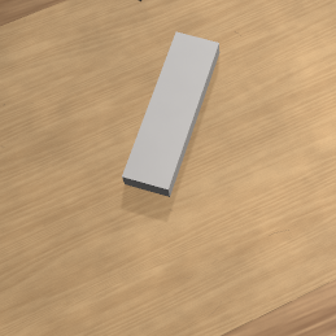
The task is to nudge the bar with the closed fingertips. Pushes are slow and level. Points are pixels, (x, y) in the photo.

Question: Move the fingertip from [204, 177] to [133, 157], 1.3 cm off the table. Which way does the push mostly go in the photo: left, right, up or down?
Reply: left

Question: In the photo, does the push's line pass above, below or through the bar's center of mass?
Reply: Below it

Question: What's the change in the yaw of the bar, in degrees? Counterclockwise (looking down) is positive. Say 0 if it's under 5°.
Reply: -26
